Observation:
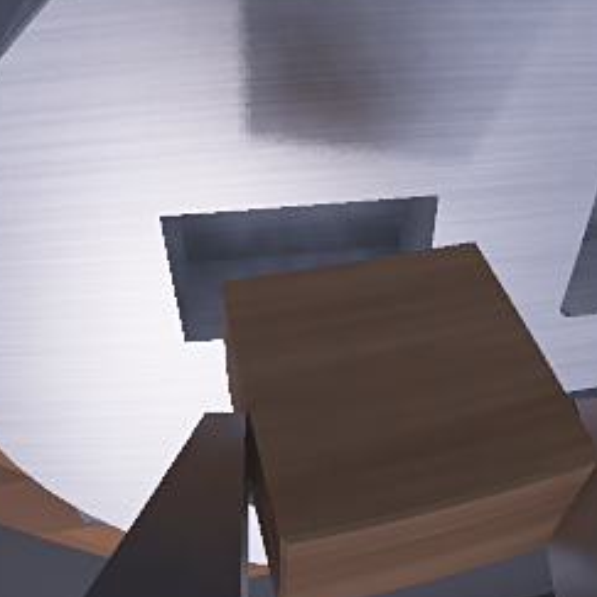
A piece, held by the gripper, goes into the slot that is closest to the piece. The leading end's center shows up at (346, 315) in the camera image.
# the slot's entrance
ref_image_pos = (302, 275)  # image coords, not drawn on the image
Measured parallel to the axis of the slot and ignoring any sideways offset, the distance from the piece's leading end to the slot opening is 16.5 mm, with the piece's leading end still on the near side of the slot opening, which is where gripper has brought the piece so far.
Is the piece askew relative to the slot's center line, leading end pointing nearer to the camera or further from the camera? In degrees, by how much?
0°
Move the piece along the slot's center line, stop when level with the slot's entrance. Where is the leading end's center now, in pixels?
(328, 218)
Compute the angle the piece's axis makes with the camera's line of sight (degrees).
50
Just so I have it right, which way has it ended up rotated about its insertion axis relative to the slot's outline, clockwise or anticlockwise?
Clockwise
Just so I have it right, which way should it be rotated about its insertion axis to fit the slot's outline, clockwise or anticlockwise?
Anticlockwise
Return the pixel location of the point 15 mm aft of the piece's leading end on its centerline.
(388, 423)
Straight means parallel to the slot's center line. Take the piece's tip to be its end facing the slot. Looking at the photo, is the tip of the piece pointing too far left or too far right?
It's pointing too far left.
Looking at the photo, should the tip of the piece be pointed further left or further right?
It should be pointed further right.
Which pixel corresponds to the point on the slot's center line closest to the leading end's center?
(314, 372)
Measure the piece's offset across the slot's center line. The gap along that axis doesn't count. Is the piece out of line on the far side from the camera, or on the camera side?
On the camera side, 9.7 mm.
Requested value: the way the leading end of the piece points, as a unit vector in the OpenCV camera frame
[-0.21, -0.60, 0.78]
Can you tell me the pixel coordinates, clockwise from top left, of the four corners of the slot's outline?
(158, 215), (439, 194), (420, 323), (184, 342)
